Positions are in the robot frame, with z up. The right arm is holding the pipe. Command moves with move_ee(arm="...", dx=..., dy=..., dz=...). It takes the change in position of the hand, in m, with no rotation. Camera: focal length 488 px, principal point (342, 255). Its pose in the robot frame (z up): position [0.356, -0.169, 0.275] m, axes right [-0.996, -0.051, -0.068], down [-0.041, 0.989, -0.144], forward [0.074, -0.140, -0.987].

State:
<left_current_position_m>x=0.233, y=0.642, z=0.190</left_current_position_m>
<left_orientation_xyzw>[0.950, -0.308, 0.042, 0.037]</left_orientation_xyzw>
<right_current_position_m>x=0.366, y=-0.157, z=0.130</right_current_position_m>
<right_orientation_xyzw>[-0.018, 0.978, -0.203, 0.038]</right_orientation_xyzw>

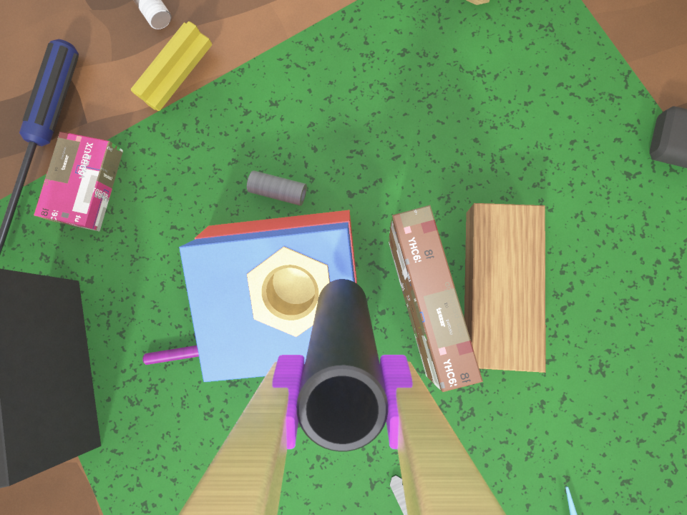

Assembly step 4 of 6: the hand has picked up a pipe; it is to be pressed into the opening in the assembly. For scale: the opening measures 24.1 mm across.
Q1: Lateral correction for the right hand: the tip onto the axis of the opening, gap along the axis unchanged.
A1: move_ee(arm="right", dx=0.026, dy=0.002, dz=0.001)
